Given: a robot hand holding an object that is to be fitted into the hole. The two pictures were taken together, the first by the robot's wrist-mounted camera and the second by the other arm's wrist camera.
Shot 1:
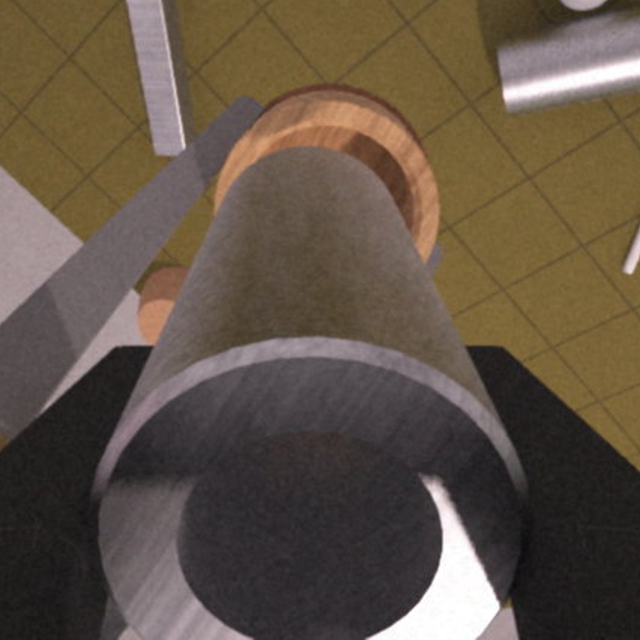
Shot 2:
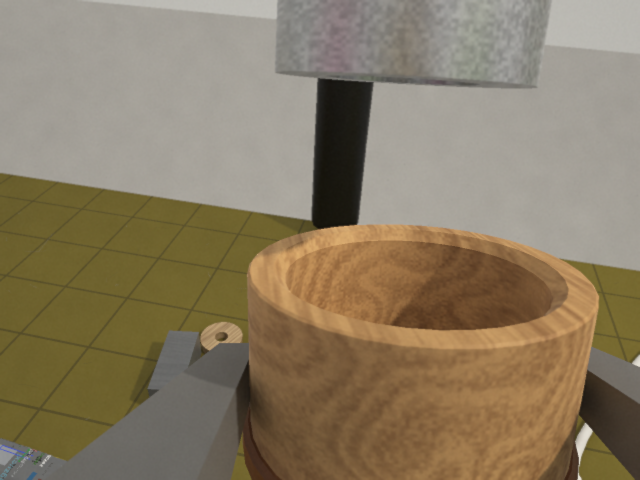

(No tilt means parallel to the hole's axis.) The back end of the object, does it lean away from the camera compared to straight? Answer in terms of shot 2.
Yes
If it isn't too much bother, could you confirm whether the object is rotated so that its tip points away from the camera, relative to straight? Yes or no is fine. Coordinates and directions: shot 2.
No
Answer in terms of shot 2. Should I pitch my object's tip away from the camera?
Yes.
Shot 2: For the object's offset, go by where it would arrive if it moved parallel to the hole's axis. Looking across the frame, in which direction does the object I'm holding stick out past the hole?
To the left.
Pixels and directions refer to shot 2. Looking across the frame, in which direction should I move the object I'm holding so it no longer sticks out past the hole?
To the right.
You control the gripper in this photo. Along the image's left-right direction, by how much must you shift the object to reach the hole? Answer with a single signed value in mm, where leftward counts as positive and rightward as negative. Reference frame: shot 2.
-4.0 mm
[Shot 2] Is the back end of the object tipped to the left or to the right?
right
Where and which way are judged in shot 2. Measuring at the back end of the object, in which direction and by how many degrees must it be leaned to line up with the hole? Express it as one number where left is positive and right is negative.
+2°
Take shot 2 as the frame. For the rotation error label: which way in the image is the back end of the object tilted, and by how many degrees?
Right, 2°
